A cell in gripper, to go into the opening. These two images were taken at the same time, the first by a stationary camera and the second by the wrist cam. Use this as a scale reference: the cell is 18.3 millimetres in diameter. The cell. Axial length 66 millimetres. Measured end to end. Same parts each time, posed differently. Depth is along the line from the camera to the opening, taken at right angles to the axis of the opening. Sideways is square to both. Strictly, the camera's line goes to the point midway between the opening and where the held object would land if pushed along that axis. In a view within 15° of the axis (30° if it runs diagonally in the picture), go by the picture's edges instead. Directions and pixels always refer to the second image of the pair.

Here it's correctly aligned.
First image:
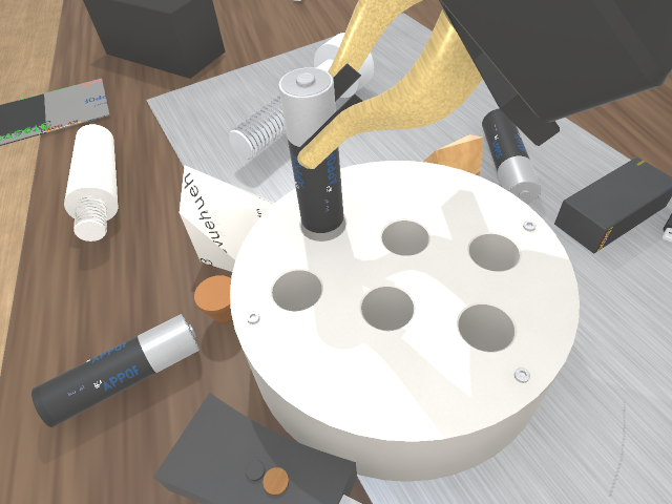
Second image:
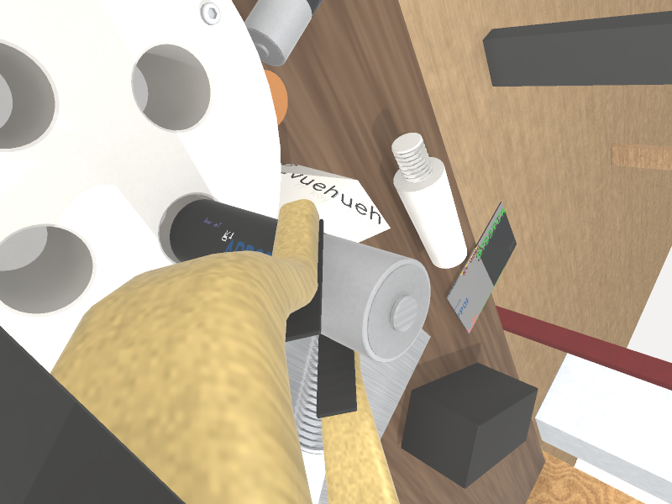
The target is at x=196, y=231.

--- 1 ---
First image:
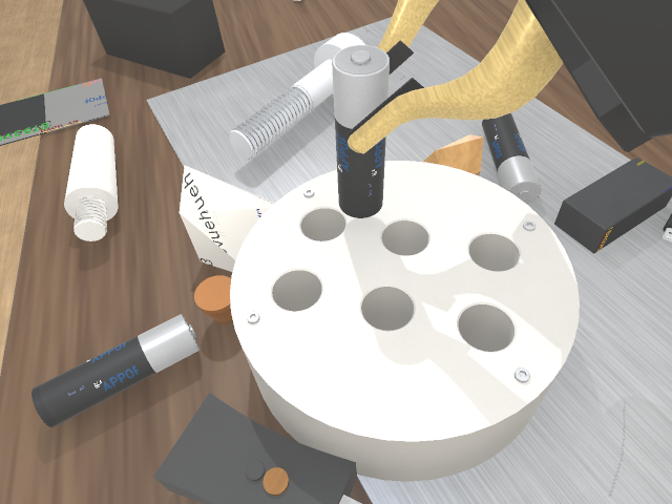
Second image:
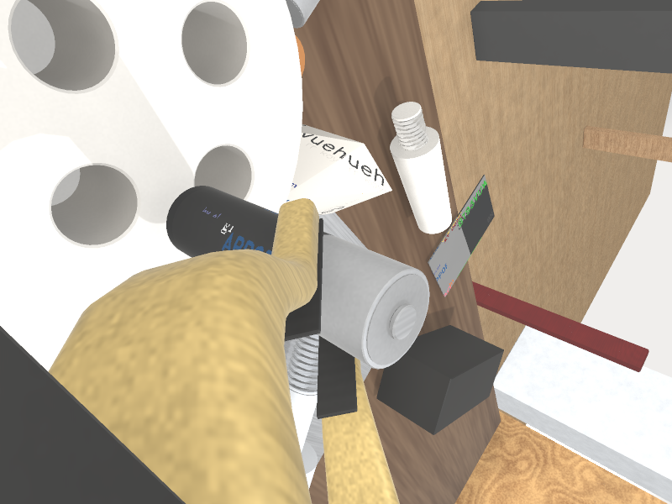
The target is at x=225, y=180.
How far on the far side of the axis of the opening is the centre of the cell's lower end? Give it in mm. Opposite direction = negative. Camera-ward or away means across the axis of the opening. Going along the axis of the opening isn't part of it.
-10

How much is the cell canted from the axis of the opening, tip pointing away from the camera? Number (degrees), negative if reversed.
2

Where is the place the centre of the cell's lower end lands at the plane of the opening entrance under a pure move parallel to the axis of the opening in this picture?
x=178, y=209

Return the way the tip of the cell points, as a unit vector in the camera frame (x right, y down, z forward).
[-0.71, -0.30, 0.64]

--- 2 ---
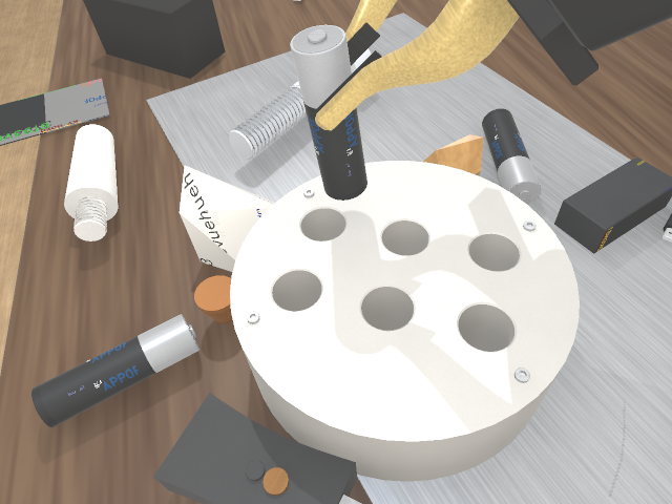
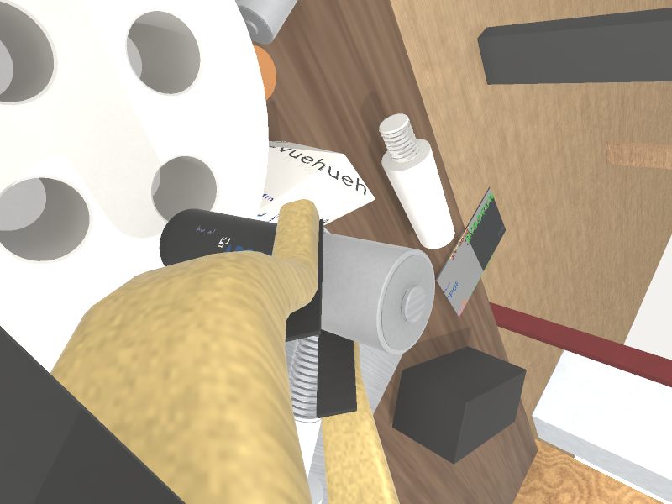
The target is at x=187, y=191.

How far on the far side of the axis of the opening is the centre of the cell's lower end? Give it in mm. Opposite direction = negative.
-2

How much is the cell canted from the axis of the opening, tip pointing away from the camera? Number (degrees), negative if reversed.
-3

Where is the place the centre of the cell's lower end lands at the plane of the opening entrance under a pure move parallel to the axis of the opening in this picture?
x=165, y=232

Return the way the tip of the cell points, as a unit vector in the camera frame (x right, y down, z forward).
[-0.76, -0.16, 0.63]

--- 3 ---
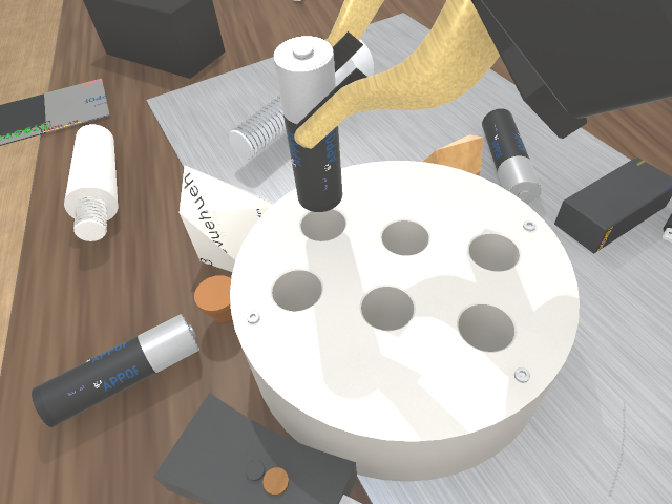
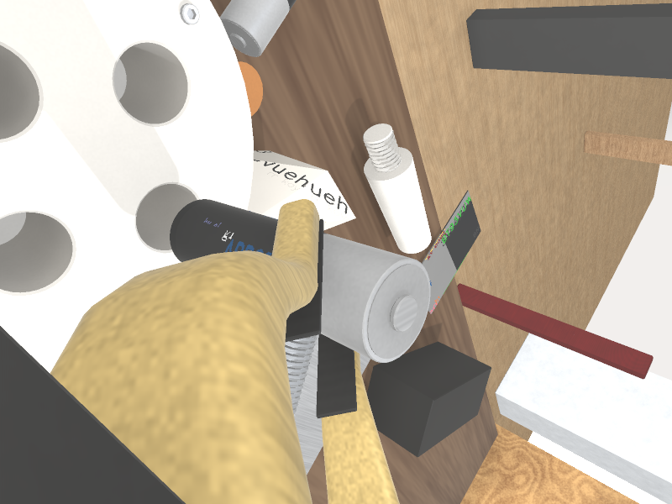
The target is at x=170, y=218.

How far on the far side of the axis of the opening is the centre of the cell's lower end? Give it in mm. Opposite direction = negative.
0

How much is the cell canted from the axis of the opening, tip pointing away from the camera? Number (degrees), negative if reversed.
4

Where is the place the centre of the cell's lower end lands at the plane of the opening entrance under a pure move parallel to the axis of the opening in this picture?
x=169, y=217

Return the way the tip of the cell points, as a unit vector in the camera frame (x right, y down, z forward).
[-0.70, -0.23, 0.67]
